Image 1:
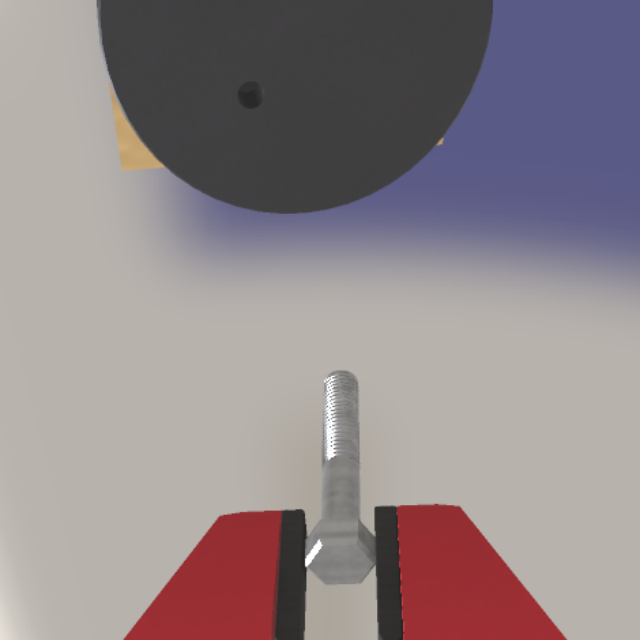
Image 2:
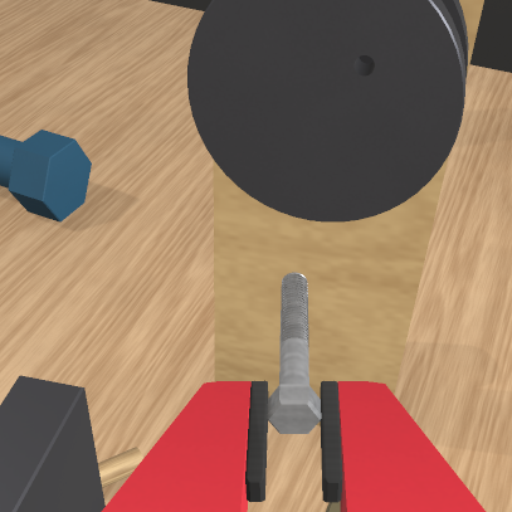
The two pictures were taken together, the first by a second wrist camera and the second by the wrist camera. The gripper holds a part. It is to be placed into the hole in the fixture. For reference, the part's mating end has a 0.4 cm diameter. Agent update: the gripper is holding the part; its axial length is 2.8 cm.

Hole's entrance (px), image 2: [364, 65]
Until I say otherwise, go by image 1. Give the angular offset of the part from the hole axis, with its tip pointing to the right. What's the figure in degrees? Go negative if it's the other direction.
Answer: 10
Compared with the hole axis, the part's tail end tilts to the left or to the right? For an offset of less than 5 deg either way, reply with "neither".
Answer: Left
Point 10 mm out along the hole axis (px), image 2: [358, 84]
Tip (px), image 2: [294, 282]
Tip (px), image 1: [341, 383]
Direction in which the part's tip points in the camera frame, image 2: [0.01, -0.70, 0.71]
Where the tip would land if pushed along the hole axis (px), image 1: [252, 95]
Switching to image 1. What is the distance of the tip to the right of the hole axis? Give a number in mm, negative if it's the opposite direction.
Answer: 0
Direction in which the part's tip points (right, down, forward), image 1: [0.01, -0.70, 0.71]
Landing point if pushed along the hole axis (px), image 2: [363, 65]
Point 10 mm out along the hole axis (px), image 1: [258, 119]
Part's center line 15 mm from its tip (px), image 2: [294, 349]
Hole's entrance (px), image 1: [250, 95]
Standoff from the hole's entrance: 81 mm
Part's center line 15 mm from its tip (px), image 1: [340, 472]
